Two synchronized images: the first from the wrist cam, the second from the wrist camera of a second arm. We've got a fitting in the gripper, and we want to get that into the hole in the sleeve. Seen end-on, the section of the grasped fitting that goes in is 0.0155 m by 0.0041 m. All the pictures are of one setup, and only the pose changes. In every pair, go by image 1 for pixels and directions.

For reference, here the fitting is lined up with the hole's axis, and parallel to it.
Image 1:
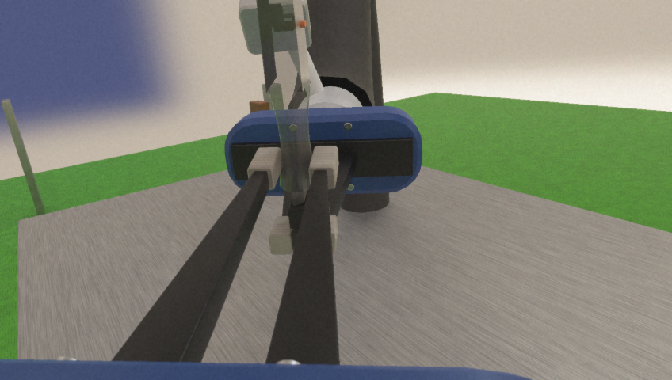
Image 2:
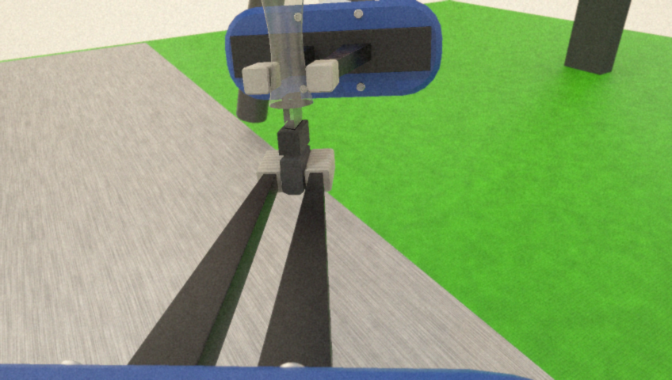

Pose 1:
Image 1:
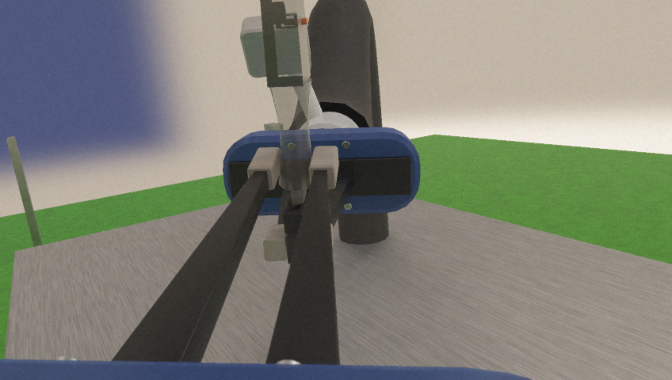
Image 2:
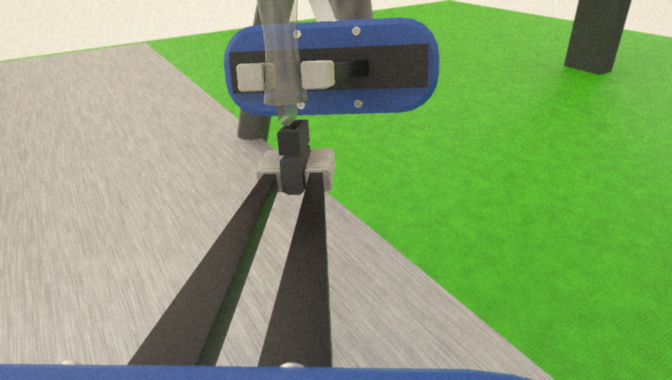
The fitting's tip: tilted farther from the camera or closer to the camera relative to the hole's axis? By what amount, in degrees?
0°
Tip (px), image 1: (300, 198)
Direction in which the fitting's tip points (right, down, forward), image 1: [0.05, 0.91, 0.41]

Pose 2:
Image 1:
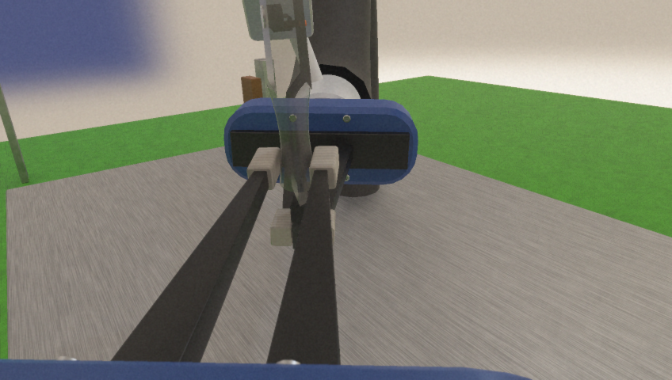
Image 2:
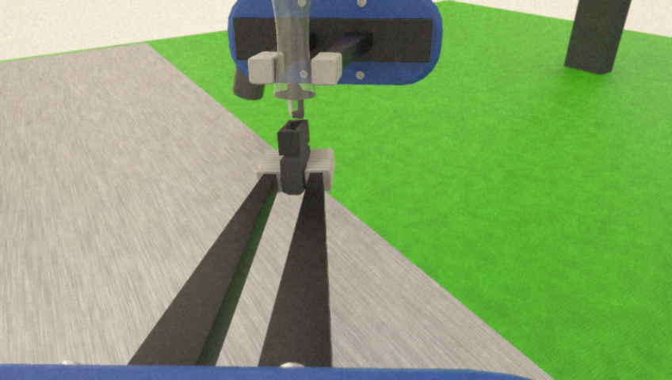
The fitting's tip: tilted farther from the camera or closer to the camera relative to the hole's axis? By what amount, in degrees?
3° closer
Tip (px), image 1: (301, 197)
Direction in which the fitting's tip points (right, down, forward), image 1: [0.06, 0.87, 0.48]

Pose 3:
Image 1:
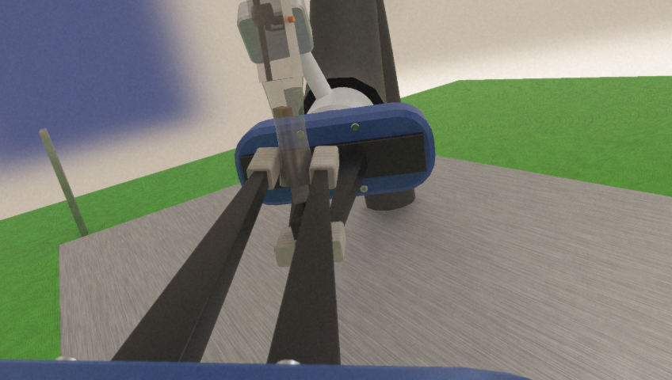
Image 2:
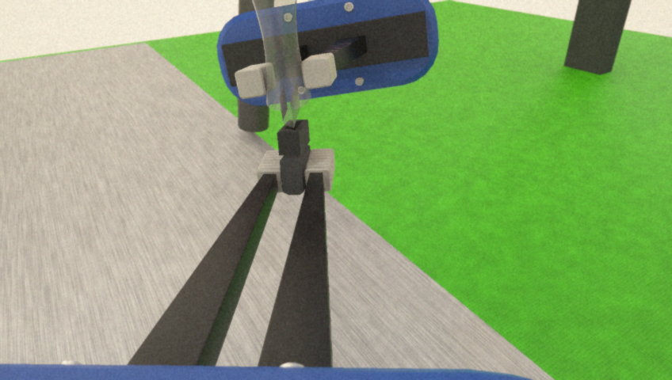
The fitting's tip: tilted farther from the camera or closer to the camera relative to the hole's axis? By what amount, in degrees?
14° closer
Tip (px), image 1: (302, 199)
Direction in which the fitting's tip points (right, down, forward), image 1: [0.14, 0.96, 0.25]

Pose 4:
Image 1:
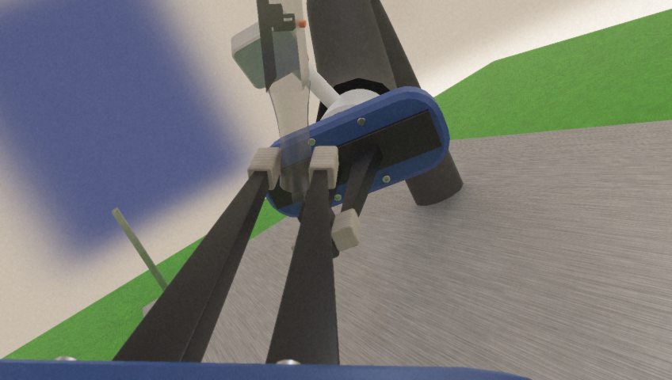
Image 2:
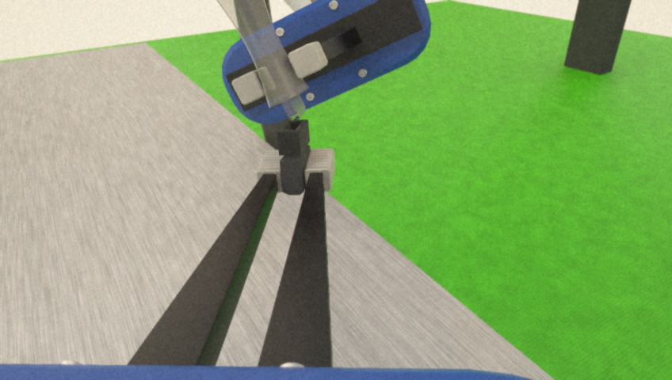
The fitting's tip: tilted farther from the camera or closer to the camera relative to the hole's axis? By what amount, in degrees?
9° farther
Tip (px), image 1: (301, 197)
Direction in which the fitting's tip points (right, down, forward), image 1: [0.06, 0.87, 0.48]

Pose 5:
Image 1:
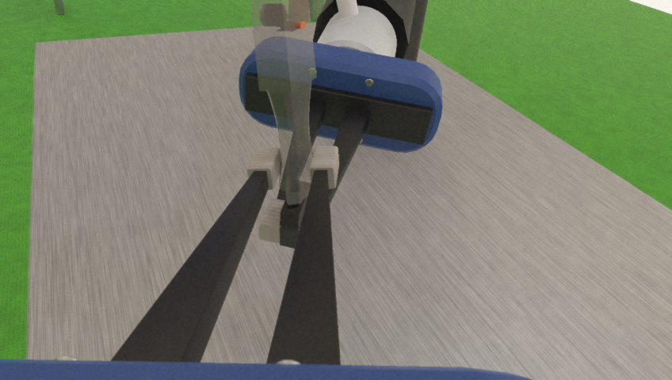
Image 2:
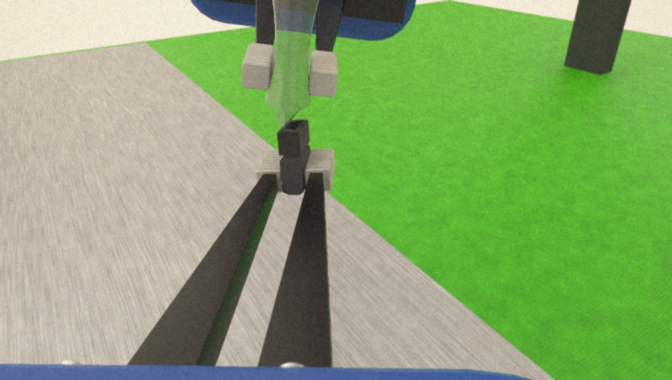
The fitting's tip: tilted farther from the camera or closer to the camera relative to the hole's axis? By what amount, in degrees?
19° closer
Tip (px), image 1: (301, 197)
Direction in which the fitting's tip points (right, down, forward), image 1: [0.06, 0.87, 0.48]
